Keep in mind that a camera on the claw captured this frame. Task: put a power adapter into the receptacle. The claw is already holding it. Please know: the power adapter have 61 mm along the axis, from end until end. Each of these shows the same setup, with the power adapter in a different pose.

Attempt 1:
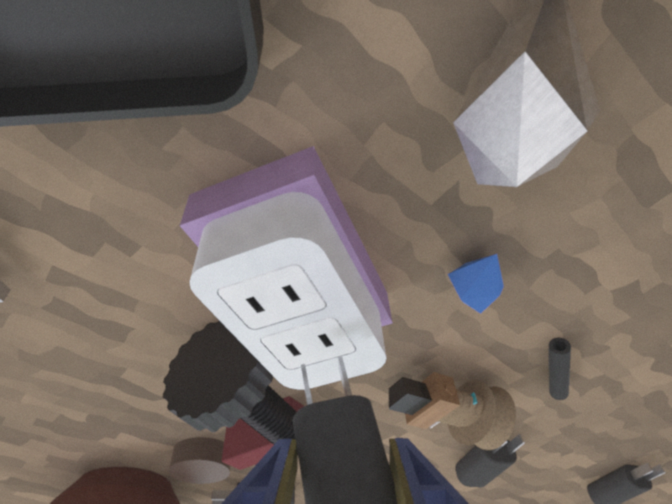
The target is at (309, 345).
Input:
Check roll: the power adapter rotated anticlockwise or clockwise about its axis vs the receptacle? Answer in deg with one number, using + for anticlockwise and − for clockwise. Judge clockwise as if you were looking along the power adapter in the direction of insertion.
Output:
-21
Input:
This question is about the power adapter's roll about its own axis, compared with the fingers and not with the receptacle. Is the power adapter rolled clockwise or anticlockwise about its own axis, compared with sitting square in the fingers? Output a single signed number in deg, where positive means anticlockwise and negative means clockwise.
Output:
0
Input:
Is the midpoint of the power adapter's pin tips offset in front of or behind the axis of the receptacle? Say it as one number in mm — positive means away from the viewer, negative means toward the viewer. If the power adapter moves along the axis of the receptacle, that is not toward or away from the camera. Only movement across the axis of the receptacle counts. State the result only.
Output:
-2
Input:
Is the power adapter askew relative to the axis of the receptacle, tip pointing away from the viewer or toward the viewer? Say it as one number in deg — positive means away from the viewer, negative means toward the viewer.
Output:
1
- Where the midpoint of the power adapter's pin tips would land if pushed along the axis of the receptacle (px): (321, 342)

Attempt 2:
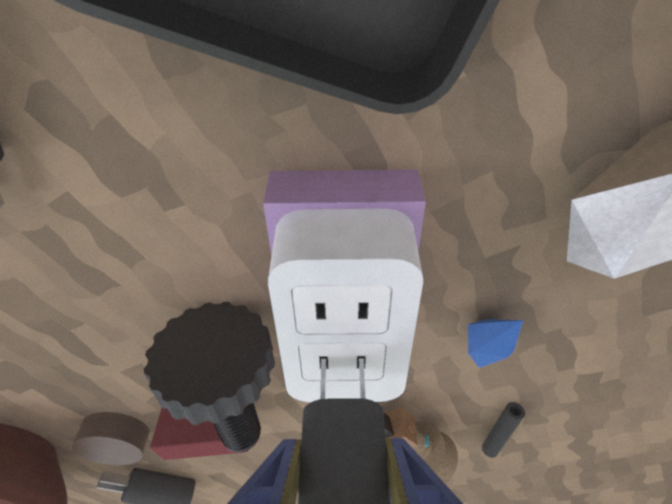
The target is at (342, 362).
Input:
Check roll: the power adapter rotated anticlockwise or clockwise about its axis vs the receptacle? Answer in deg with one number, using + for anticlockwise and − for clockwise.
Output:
0
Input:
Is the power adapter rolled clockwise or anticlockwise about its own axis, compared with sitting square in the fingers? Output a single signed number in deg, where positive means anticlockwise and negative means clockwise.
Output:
0
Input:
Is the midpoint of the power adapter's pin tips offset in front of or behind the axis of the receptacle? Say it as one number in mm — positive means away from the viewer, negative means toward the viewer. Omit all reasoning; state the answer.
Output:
0
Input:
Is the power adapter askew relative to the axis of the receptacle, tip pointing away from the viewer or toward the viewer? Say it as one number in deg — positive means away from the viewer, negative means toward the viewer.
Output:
0
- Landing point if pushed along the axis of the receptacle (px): (342, 362)

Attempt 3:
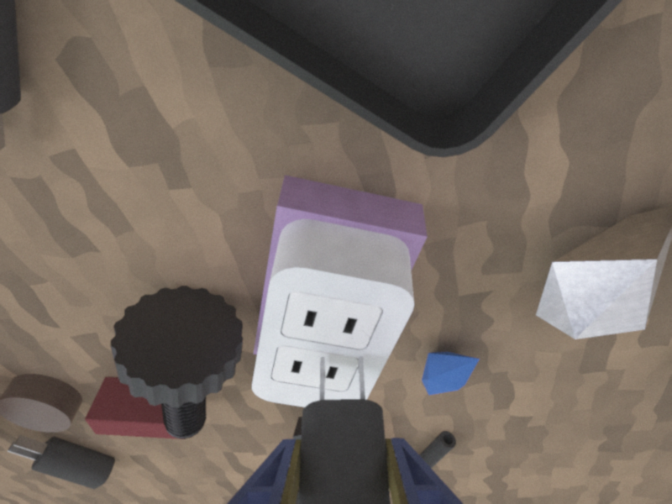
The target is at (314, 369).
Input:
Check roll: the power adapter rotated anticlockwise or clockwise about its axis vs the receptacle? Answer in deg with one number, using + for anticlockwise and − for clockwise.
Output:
13
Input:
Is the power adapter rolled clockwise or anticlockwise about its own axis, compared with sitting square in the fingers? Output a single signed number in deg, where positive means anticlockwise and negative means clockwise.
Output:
0
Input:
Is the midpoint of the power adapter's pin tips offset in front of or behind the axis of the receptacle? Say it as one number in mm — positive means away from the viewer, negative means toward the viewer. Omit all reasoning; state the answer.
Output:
-9
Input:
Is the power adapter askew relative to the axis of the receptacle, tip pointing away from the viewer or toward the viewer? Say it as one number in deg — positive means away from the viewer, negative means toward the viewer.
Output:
-4
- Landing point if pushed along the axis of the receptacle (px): (341, 357)

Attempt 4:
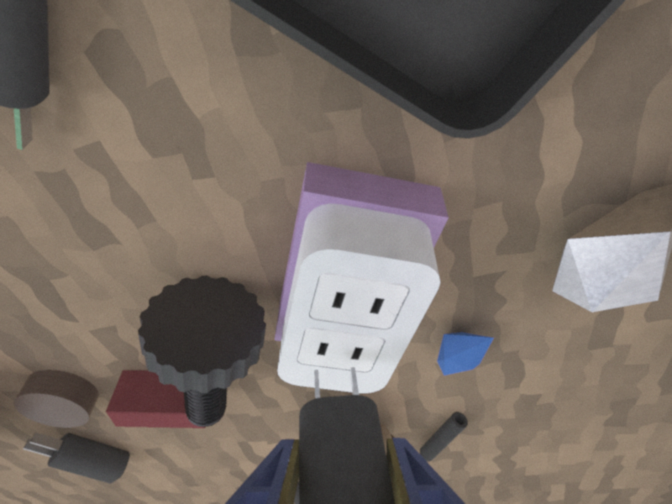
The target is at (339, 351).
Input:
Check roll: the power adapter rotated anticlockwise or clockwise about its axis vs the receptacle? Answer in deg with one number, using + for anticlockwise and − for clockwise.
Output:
13
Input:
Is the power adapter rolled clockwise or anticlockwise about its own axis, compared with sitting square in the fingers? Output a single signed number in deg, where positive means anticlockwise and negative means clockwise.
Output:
0
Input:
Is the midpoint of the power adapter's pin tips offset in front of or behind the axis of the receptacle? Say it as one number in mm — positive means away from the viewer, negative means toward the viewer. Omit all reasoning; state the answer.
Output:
1
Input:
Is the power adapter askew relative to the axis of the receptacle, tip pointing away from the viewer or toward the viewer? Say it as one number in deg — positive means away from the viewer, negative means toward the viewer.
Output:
14
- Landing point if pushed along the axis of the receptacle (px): (335, 352)

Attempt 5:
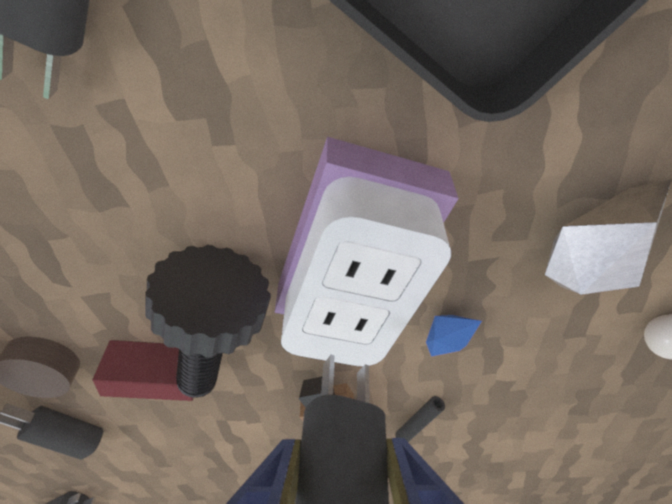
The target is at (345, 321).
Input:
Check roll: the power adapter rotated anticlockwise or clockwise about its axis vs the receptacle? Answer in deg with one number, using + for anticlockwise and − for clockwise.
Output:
-6
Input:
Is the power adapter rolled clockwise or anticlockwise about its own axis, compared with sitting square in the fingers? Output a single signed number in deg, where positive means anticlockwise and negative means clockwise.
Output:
-24
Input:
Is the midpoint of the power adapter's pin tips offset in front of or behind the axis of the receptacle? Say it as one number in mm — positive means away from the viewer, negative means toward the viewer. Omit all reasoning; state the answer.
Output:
-3
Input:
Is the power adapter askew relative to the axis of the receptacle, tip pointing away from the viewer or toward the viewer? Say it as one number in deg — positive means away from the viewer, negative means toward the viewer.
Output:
1
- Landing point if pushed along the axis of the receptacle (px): (345, 316)

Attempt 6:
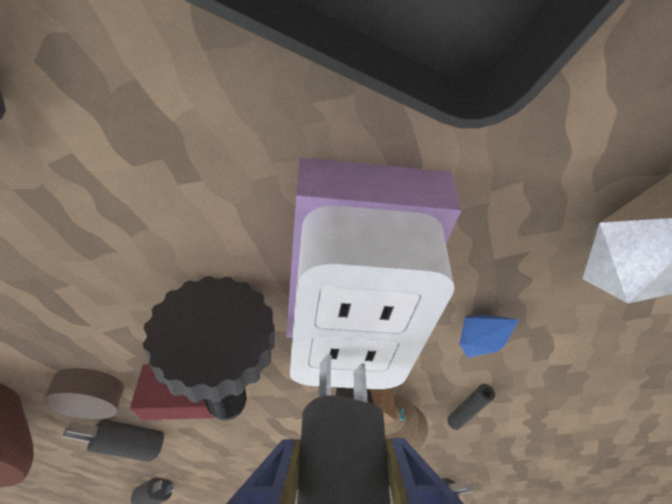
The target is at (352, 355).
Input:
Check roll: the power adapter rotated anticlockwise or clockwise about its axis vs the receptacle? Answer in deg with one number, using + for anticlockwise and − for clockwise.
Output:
-18
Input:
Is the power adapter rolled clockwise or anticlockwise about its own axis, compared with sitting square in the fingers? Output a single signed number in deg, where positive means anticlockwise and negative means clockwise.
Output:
-25
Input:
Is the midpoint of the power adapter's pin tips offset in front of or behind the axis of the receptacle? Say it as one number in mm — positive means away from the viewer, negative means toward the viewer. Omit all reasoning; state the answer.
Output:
0
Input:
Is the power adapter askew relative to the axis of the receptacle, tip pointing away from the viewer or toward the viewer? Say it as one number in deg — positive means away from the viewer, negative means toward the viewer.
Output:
7
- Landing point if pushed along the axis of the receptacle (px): (342, 355)

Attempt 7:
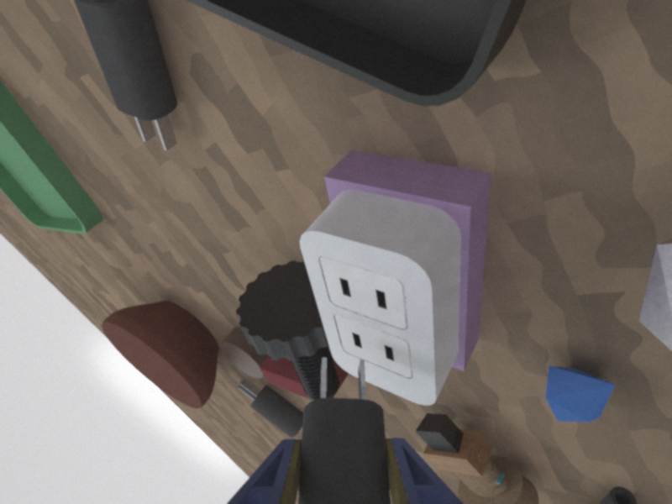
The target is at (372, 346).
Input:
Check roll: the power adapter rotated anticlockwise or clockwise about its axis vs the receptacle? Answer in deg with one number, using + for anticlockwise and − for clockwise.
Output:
-15
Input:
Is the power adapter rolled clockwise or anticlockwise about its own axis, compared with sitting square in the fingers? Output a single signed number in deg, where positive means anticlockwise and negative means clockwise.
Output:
-6
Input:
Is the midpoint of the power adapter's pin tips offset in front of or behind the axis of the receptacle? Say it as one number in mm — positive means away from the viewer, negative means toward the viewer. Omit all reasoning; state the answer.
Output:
2
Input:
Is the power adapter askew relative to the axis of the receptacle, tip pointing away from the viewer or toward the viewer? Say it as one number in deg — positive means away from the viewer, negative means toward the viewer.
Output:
13
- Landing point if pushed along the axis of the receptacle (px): (357, 340)

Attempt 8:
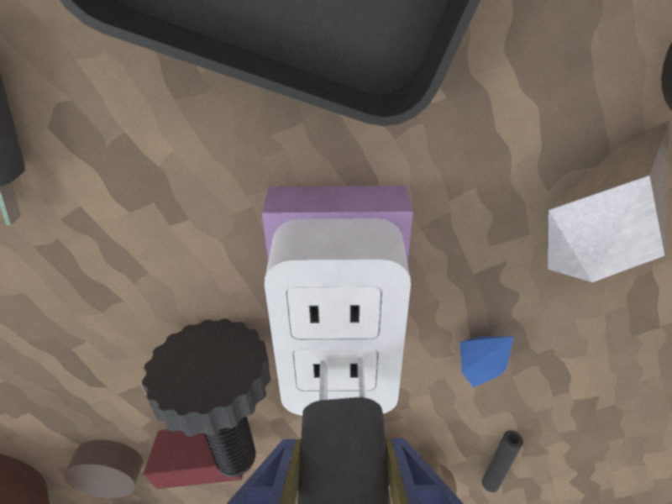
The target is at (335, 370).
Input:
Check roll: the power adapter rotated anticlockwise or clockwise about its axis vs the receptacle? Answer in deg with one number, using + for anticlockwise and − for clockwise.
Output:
8
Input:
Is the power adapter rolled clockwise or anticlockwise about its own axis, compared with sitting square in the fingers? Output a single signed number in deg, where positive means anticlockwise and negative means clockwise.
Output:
8
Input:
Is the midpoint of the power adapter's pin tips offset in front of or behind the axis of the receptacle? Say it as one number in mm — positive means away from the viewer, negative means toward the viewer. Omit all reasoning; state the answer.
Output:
-6
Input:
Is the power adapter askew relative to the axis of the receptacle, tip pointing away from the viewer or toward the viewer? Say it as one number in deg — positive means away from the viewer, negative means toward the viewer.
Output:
-7
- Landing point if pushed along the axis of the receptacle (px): (342, 360)
